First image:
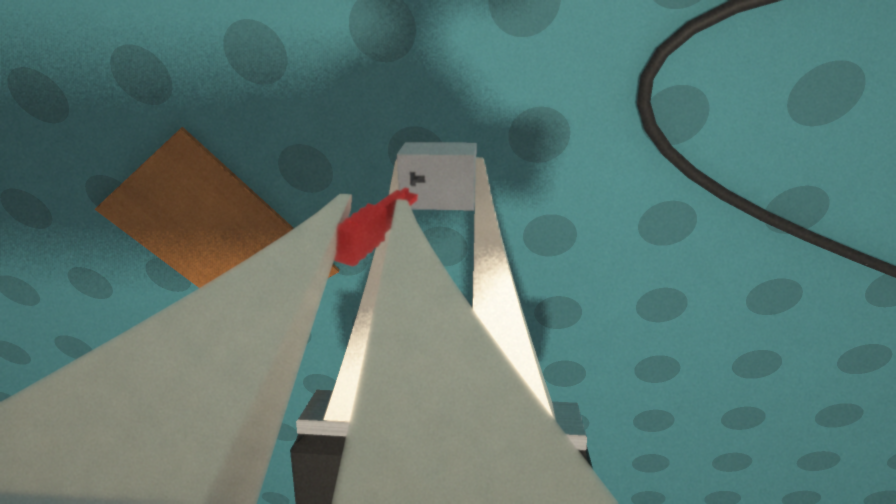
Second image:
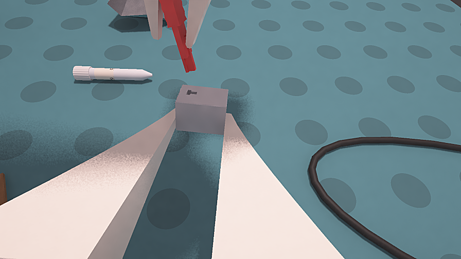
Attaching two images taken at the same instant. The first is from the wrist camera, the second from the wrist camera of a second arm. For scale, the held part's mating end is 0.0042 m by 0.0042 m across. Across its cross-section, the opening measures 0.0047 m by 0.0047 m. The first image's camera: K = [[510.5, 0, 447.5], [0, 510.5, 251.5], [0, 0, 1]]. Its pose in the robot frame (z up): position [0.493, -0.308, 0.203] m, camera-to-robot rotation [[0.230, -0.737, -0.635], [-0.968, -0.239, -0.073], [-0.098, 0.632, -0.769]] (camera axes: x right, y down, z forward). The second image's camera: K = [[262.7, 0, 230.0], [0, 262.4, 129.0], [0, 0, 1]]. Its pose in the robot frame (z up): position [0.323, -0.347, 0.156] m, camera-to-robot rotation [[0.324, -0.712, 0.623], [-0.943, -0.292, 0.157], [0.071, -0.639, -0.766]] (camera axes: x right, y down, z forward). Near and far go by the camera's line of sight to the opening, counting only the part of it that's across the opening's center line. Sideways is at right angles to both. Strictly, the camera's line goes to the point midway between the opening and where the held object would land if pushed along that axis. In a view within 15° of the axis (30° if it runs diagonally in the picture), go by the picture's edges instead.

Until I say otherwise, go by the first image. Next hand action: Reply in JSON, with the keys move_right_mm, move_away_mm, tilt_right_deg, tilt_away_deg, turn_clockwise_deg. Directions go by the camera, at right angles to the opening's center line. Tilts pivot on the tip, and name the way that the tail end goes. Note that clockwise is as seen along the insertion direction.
{"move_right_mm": -0.4, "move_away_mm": -1.0, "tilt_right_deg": 14, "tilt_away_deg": -9, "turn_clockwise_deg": -8}
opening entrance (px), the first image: x=417, y=179
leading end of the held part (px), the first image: x=411, y=195
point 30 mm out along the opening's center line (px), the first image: x=400, y=214
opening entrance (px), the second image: x=191, y=92
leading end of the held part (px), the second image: x=191, y=70
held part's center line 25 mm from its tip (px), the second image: x=174, y=11
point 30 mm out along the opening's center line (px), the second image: x=192, y=28
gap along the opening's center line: 11.9 mm
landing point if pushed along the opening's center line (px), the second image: x=191, y=93
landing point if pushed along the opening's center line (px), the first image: x=417, y=182
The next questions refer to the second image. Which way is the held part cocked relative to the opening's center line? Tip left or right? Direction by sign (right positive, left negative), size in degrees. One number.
16
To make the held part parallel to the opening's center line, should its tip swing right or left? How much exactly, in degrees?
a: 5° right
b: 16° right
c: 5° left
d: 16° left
d
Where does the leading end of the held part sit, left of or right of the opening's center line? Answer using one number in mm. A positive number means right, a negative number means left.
-0.3
